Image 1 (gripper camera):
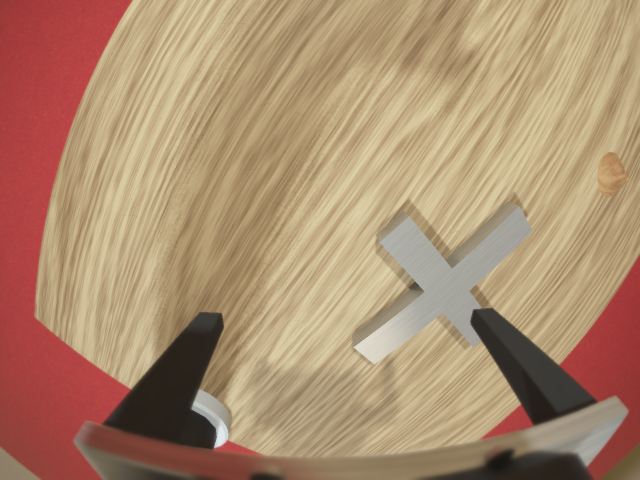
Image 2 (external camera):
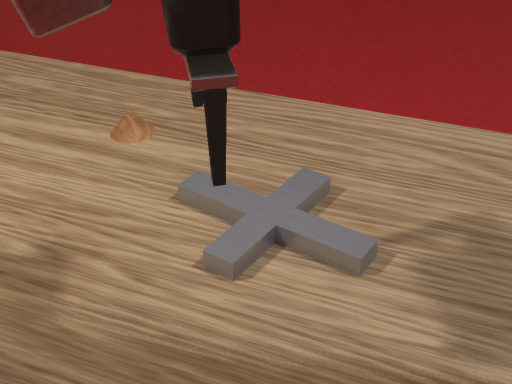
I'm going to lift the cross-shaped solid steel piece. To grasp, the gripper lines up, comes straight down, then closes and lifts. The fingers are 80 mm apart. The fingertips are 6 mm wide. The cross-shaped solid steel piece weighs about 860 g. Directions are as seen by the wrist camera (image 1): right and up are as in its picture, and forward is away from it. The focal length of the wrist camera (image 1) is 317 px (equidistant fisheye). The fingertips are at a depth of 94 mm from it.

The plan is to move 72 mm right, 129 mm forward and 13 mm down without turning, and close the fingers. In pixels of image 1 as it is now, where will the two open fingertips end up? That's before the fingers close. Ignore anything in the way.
(377, 292) and (476, 288)

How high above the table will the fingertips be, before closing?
12 mm

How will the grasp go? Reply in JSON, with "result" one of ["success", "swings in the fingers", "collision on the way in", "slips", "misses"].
{"result": "success"}

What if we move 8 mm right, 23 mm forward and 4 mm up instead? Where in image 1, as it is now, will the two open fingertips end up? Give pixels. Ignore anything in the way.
(260, 295) and (464, 292)

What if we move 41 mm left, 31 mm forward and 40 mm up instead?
(156, 205) and (342, 201)
